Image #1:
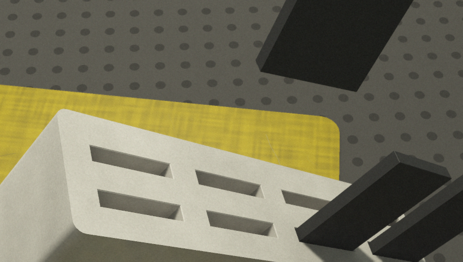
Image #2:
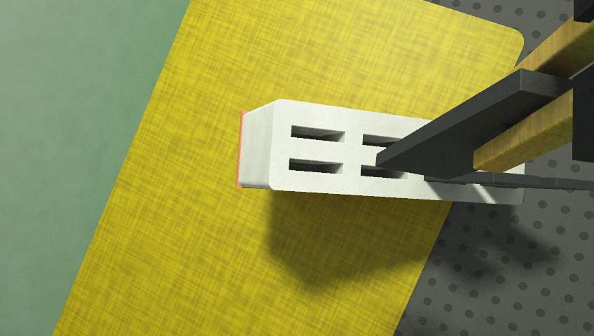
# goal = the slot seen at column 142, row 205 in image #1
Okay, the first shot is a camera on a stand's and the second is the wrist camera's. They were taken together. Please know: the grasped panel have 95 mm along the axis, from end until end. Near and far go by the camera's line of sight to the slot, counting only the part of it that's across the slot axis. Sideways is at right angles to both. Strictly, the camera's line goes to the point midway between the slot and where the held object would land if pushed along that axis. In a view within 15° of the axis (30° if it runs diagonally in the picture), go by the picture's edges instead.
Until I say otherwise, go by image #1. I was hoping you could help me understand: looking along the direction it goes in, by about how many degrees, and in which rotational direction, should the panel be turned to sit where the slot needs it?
7° counterclockwise

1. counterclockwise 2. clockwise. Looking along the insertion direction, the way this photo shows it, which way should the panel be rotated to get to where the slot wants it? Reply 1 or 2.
1

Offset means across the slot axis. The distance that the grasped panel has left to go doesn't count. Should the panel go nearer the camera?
Yes

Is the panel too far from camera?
Yes

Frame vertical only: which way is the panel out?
Toward the bottom

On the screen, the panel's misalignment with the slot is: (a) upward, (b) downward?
(b) downward

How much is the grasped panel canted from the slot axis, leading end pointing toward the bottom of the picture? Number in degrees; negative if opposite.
+15

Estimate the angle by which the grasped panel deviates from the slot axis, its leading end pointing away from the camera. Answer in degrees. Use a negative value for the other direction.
+3

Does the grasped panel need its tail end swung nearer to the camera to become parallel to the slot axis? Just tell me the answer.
No

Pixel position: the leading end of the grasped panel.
(306, 76)

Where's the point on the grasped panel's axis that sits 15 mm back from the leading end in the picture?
(329, 36)

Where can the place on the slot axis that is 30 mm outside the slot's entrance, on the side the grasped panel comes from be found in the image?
(191, 156)

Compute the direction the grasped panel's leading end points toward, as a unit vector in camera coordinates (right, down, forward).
[-0.38, 0.74, 0.55]

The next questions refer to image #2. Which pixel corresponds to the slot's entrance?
(316, 166)

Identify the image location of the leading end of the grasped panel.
(412, 167)

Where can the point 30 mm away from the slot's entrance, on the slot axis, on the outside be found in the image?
(341, 166)

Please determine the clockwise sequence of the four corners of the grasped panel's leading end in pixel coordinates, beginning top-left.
(376, 154), (448, 167), (447, 180), (375, 166)

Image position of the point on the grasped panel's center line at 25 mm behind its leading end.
(440, 155)

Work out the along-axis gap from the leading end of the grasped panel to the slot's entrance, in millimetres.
76.3

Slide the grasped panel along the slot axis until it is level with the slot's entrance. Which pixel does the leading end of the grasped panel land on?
(332, 168)

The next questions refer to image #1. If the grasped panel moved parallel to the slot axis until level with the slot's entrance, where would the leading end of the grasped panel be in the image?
(166, 210)
